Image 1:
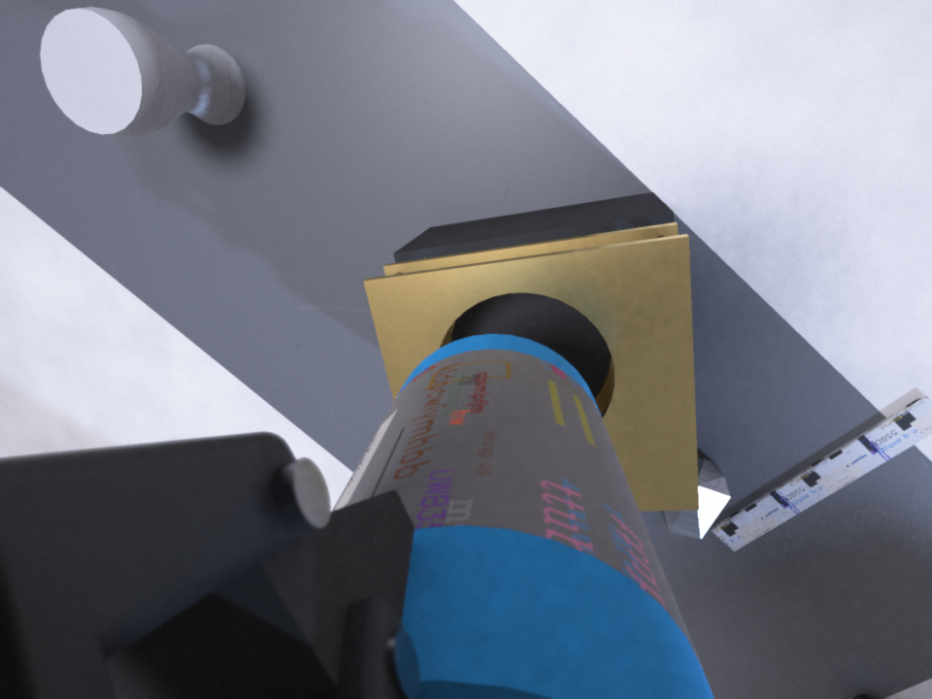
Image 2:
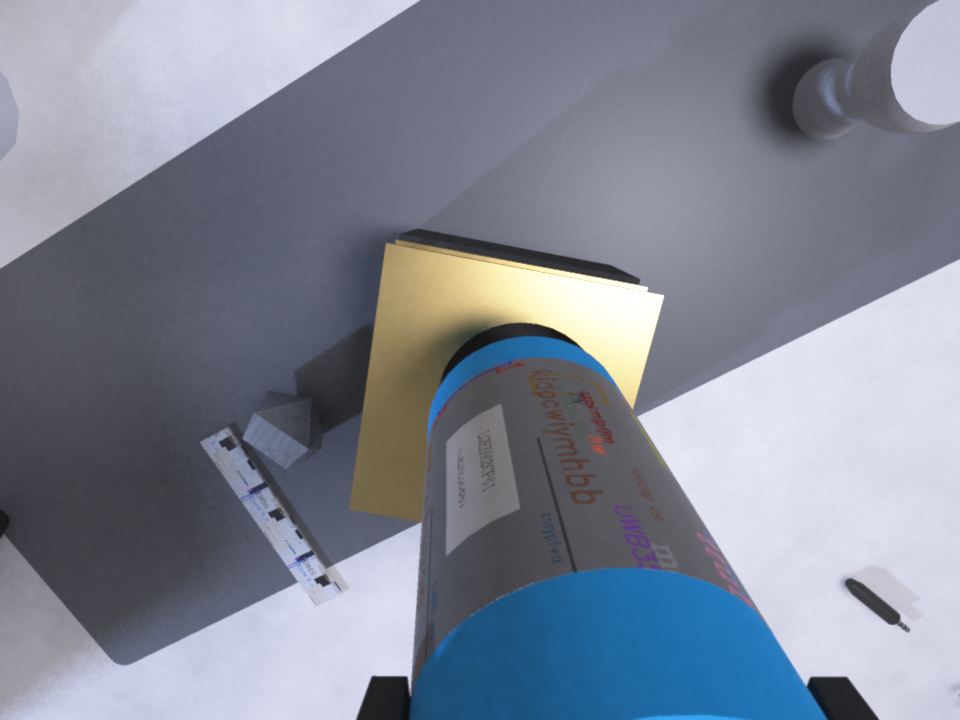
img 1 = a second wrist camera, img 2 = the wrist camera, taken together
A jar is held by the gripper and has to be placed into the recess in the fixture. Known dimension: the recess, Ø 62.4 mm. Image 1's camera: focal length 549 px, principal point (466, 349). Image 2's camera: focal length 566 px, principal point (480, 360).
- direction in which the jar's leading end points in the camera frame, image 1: [0.08, -0.27, 0.96]
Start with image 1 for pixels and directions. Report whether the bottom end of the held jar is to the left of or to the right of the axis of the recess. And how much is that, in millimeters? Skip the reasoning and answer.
left, 4 mm
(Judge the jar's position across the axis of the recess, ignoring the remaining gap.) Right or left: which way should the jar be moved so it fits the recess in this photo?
right
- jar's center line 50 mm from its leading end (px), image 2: (552, 531)
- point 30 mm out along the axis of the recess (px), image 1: (513, 421)
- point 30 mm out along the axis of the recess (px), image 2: (524, 435)
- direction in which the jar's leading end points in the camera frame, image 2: [-0.05, -0.39, 0.92]
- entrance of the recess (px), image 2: (519, 404)
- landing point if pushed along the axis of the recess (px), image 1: (508, 382)
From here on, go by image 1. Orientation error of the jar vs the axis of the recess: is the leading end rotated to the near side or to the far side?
far side
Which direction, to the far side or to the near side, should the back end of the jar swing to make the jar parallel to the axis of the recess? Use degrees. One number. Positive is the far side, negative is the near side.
8
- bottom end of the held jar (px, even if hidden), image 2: (525, 424)
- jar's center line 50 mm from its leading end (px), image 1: (488, 531)
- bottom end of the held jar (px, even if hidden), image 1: (495, 431)
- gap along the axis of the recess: 34 mm
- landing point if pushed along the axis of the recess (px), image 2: (520, 390)
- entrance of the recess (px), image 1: (522, 378)
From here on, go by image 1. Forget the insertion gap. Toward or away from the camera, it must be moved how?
Toward the camera
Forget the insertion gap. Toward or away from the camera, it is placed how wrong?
Too far away from the camera
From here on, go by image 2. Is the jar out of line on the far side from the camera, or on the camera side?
On the camera side, 5 mm.
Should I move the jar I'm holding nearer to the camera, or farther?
I should move it farther.
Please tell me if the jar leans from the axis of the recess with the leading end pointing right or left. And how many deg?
left, 3°
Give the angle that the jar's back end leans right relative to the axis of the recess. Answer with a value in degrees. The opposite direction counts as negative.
3
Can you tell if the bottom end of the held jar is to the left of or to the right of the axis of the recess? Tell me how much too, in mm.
right, 1 mm
